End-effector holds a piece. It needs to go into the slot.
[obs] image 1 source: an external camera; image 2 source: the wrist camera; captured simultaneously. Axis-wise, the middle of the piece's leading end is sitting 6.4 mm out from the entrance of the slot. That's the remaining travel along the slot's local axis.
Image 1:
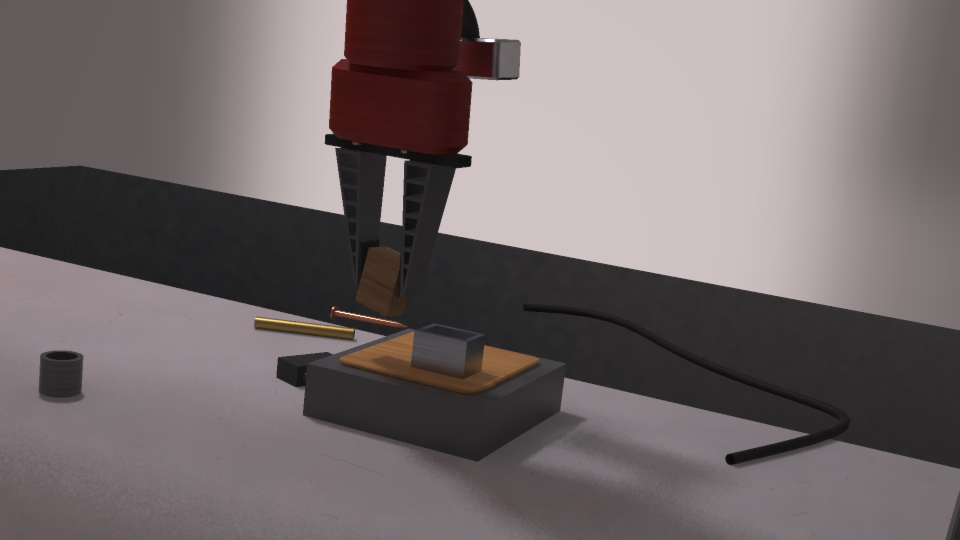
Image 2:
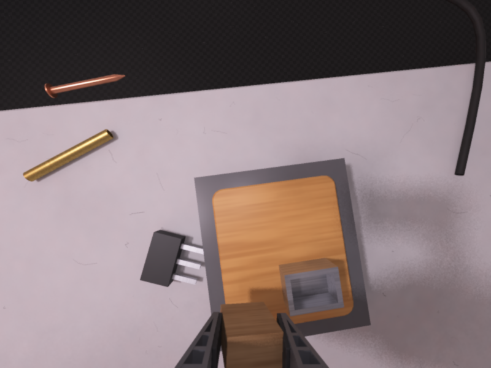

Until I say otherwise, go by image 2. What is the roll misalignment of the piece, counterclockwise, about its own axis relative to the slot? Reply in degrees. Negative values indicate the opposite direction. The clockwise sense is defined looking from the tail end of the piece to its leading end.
-10
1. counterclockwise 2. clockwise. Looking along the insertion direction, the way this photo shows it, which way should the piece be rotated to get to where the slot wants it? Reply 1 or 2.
1
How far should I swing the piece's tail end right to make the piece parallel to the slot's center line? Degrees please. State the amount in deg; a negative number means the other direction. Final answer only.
-10
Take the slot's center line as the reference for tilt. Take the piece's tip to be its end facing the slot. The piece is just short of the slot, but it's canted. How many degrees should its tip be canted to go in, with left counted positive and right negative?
-10°
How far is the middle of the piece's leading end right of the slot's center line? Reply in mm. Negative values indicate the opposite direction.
-44
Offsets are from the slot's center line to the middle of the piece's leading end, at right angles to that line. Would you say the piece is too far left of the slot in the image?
Yes
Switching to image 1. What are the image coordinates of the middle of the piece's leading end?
[379, 307]
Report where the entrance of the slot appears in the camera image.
[450, 332]
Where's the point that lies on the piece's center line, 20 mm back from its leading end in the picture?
[387, 275]
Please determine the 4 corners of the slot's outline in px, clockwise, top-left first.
[421, 330], [436, 325], [478, 334], [464, 339]
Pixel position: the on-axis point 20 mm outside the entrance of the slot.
[453, 297]
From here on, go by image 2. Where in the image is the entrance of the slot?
[314, 291]
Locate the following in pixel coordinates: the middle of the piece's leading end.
[242, 317]
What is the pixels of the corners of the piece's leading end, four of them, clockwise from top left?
[220, 304], [263, 301], [262, 330], [219, 334]
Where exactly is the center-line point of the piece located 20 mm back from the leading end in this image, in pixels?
[249, 337]
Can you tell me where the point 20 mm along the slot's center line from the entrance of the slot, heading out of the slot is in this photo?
[326, 307]
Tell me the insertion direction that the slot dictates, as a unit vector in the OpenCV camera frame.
[-0.05, 0.05, 1.00]
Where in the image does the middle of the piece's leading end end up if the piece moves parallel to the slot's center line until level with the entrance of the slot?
[242, 311]
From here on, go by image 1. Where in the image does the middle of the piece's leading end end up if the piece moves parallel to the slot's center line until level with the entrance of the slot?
[378, 318]
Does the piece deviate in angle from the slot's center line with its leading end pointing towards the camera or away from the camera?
away
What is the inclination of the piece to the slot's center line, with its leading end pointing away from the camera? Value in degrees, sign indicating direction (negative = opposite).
5
